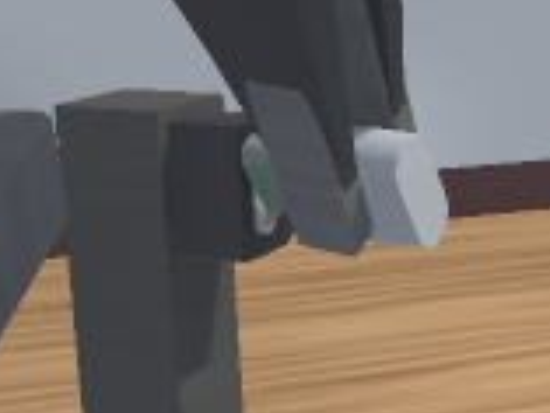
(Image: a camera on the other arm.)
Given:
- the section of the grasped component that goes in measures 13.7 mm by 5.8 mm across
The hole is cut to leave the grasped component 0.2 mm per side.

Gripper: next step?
Swing the grasped component's back end 3 deg to the far side, pivoting on its tip. Turn it 33 deg clockwise, as seen from its back end. Shift the grasped component 0.0021 m toward the bottom of the picture and 0.0040 m to the far side. Then slide it straight in.
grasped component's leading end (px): (261, 173)
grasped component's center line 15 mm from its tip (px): (345, 183)
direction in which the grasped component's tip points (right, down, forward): [-0.91, -0.10, 0.40]
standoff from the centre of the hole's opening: 0.0017 m
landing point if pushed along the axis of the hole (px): (251, 172)
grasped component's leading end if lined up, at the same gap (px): (274, 188)
